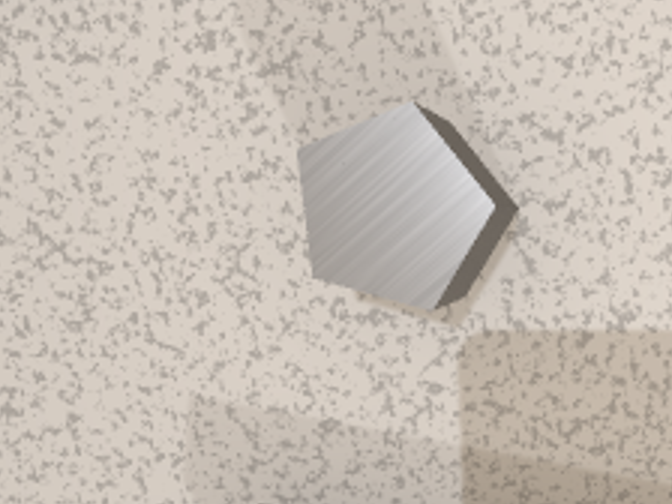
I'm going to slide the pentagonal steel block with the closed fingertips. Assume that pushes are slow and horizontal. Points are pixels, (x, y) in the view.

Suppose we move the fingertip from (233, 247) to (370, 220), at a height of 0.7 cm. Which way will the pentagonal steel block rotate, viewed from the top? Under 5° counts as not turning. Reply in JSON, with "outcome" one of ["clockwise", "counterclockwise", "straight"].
{"outcome": "straight"}
